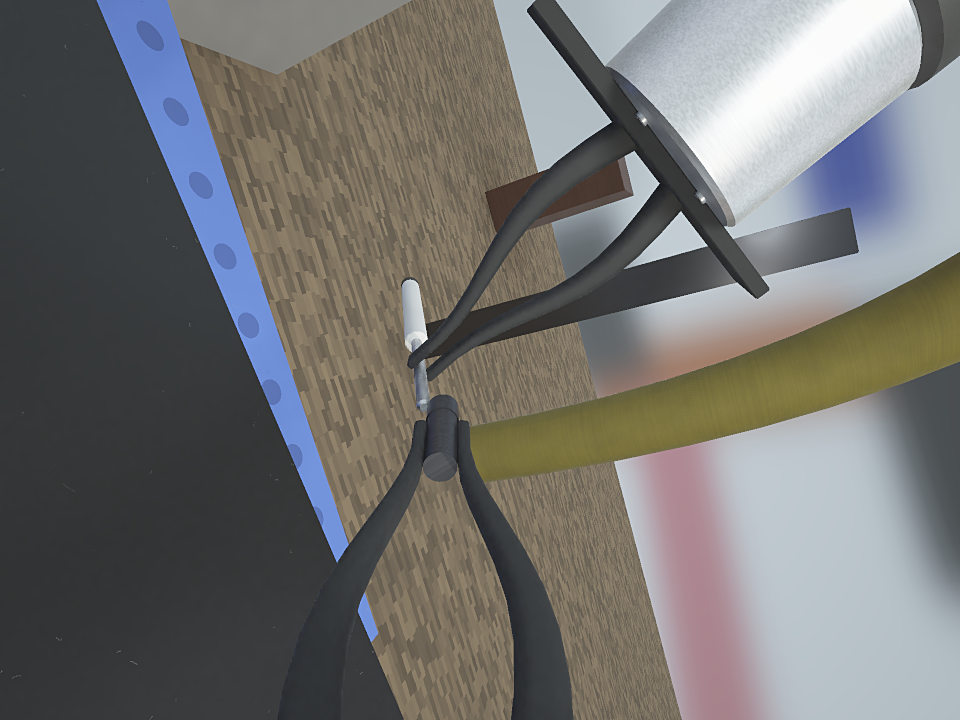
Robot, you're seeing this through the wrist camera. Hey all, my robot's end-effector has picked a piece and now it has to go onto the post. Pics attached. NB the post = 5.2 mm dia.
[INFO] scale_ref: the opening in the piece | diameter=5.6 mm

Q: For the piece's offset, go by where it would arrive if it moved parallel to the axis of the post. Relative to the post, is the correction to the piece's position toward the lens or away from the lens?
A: Toward the lens

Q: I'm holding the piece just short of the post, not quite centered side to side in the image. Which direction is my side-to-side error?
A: Rightward.

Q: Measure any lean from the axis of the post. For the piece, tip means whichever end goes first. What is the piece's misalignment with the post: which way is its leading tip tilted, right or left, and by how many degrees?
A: Right, 6 degrees

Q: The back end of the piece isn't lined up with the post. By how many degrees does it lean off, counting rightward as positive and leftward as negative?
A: -6°

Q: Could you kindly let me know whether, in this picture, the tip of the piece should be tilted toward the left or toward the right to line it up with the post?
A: The tip should be tilted toward the left.
